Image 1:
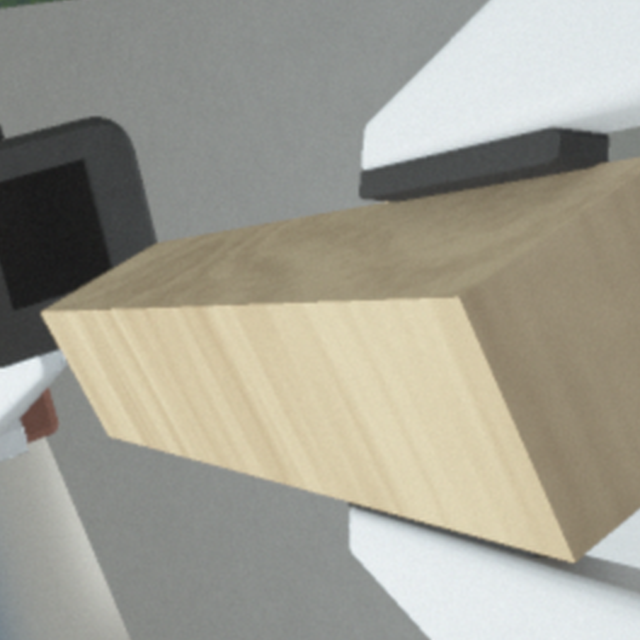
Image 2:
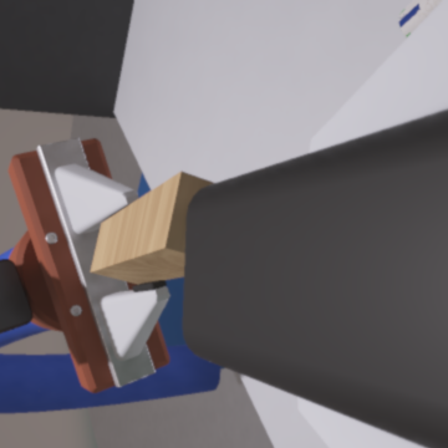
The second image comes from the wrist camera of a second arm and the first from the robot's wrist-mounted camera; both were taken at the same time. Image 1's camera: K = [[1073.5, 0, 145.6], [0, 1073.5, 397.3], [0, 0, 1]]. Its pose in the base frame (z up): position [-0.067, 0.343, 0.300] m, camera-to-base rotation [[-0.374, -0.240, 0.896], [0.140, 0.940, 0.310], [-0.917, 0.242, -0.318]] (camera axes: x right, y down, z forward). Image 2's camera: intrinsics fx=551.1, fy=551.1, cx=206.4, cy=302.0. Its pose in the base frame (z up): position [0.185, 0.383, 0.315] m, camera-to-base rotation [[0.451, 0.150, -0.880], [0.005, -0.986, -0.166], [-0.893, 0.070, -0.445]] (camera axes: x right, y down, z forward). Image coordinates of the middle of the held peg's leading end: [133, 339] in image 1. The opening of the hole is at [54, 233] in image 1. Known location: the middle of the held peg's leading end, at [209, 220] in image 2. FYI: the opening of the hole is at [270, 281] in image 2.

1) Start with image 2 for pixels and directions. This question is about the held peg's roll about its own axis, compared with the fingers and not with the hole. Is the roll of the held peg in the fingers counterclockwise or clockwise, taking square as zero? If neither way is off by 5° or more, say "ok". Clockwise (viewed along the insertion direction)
counterclockwise
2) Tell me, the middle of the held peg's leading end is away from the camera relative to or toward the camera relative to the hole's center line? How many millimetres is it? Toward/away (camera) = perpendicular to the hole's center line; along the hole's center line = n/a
toward, 1 mm
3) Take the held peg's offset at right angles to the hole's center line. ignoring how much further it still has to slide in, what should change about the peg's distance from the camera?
make it farther
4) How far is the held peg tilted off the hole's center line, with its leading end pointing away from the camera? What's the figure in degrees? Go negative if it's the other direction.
1
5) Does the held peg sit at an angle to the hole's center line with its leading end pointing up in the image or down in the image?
up
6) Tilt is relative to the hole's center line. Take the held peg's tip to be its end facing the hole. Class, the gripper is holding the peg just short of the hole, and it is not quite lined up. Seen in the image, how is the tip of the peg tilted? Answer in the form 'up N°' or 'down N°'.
up 5°
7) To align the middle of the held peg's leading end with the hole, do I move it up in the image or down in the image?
down
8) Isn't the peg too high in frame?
Yes
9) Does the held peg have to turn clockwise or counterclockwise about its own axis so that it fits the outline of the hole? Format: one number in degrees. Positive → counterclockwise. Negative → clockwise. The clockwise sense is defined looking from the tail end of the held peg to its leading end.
-12
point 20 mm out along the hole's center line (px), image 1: [102, 233]
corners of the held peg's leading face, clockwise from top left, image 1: [40, 312], [157, 242], [220, 364], [109, 436]
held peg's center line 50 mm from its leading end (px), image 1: [338, 346]
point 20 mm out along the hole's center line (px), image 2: [226, 278]
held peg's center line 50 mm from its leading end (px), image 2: [146, 244]
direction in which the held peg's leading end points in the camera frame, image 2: [0.40, -0.02, -0.91]
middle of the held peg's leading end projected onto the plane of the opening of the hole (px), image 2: [264, 210]
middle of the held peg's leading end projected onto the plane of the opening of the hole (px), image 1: [65, 323]
